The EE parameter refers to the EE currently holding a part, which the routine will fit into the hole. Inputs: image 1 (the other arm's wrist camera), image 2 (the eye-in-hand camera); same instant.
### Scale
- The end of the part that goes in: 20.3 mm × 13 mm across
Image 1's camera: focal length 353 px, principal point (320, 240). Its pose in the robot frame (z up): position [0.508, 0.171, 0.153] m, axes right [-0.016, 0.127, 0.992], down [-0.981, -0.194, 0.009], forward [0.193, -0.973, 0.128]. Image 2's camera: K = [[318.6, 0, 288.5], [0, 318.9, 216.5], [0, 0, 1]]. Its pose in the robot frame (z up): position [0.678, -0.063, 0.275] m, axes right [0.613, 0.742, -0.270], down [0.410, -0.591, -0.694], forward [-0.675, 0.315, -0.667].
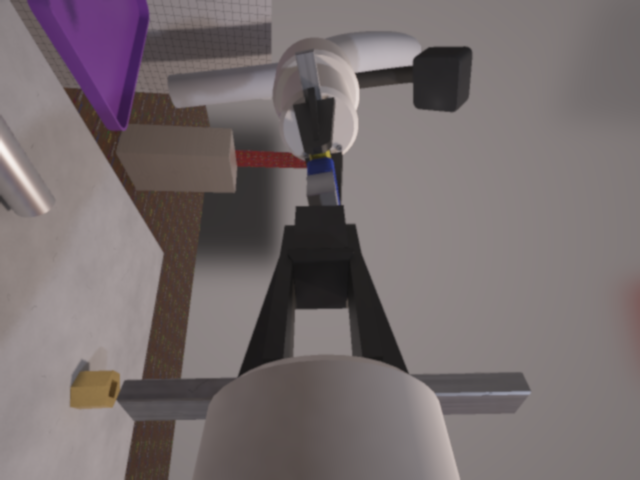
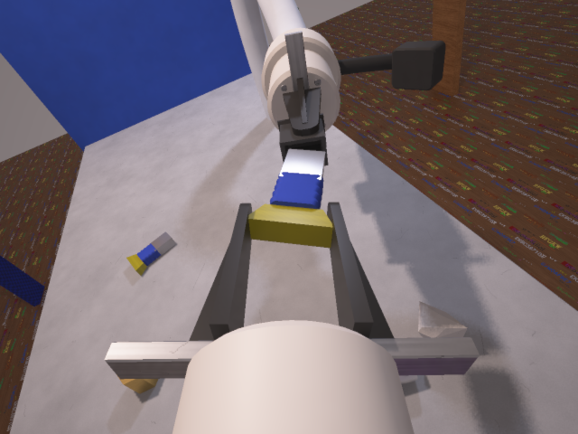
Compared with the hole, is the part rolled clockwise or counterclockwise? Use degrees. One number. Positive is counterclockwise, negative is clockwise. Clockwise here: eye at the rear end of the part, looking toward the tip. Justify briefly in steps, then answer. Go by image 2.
Across its tip, its midline runs from (289, 158) to (323, 161)
Matched to the hole, that would run from (290, 160) to (323, 158)
So it's rolled about 9° clockwise
Final answer: -9
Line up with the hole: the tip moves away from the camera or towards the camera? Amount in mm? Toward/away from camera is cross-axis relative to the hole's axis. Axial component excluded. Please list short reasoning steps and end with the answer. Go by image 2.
Image 2: tip at (306, 159), hole at (304, 154)
Image 1: tip at (324, 213), hole at (320, 231)
Let g be the gap along the axis, d the offset away from image 2's camera, and s the offset to the right in image 2
s ≈ 1.1 mm
In image 2 it looks 3.1 mm out along the axis: 0.47 g + 0.88 d - 0.01 s = 3.1
In image 1 it looks 7.8 mm out along the axis: 0.63 g - 0.04 d + 0.77 s = 7.8
Solving: g = 10.9 mm, d = -2.3 mm
Final answer: away, 2.3 mm
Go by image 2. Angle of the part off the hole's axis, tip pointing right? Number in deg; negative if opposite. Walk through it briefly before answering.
Tip at (306, 159)
50 mm back along its center line: (292, 217)
If it were straight, that would be at (312, 215)
The difference has a component of 19.6 px left
At about 2.25 px/mm, that's 19.6 / 2.25 = 8.7 mm
Its rear end leans asin(8.7 / 50) = 10° that way, so its tip points right
Final answer: 10
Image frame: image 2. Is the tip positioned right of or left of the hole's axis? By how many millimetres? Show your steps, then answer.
Tip at (306, 159), hole at (304, 154)
Gap along the axis ≈ 10.9 mm
Pushed straight in, it lands at (305, 150)
Its miss has a component of 1.9 px right
Scale that way ≈ 1.69 px/mm
Offset = 1.9 / 1.69 = 1.1 mm
Final answer: right, 1.1 mm
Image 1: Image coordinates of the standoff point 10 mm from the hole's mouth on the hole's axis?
(319, 217)
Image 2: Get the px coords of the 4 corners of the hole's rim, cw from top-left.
(284, 146), (321, 140), (323, 162), (288, 167)
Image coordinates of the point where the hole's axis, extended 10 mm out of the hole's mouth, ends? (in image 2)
(305, 162)
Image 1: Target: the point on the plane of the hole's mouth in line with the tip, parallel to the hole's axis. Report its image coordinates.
(325, 228)
